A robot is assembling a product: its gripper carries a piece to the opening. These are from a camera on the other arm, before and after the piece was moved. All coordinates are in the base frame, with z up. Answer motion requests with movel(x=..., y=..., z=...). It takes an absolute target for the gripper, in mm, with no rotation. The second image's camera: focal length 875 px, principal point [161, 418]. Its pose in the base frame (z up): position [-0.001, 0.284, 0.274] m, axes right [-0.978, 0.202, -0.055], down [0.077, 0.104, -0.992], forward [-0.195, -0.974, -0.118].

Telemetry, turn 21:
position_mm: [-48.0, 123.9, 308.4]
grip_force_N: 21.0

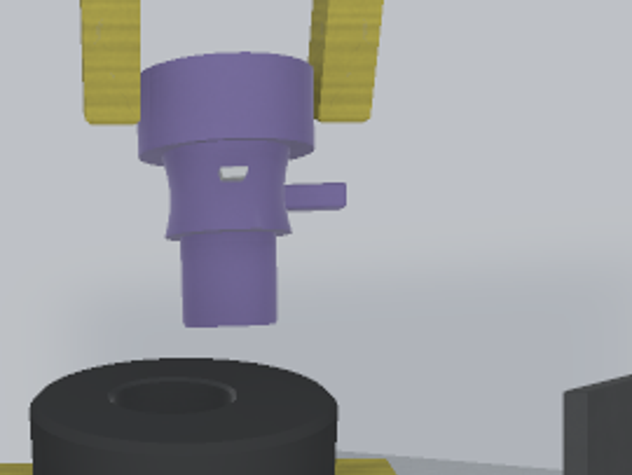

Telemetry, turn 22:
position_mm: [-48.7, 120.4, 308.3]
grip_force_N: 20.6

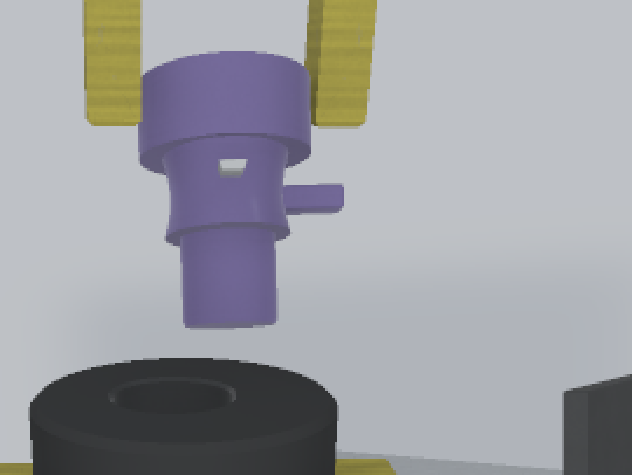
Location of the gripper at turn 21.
[-48.0, 123.9, 308.4]
